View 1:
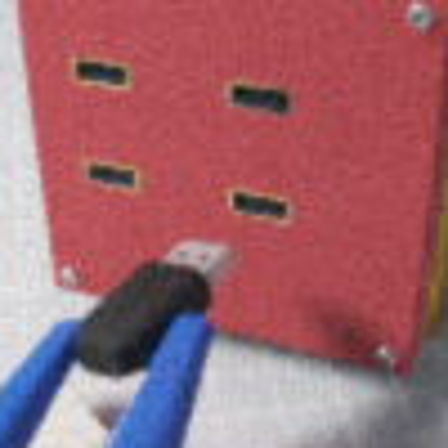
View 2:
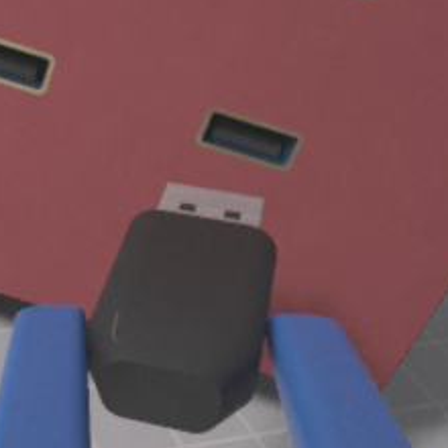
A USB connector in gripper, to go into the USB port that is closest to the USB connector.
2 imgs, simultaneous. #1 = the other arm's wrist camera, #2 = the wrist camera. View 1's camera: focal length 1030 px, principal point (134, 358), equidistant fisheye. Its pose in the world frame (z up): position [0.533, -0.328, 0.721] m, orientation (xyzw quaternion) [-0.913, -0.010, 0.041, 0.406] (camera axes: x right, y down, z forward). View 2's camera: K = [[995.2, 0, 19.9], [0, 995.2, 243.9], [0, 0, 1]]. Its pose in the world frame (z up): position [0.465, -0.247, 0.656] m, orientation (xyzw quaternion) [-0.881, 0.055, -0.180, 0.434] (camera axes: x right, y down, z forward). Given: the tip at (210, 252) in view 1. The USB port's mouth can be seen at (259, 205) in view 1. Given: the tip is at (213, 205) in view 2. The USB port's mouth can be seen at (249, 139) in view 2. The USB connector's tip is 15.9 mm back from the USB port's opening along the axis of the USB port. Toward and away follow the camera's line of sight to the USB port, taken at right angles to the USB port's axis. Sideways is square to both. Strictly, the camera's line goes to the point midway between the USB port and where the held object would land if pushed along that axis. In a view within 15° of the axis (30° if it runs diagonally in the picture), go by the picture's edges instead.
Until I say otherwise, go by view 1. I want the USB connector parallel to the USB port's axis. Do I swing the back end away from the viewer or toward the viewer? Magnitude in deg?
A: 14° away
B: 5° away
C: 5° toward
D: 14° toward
C
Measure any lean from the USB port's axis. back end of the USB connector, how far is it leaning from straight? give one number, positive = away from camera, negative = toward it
+5°
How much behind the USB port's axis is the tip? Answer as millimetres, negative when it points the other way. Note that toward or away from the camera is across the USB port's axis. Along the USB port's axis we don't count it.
4
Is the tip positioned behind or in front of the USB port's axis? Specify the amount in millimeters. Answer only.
behind, 4 mm
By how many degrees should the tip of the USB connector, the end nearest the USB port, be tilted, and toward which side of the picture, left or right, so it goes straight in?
8° to the left
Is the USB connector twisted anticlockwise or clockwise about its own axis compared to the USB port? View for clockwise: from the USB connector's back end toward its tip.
anticlockwise
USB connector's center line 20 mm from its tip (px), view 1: (154, 306)
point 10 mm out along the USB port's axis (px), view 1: (242, 230)
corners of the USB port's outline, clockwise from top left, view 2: (213, 111), (299, 138), (284, 167), (200, 141)
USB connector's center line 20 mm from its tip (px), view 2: (189, 291)
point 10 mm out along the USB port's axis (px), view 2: (254, 175)
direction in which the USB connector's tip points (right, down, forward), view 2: [0.29, -0.50, 0.82]
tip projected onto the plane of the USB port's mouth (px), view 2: (209, 145)
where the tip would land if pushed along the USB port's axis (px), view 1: (238, 211)
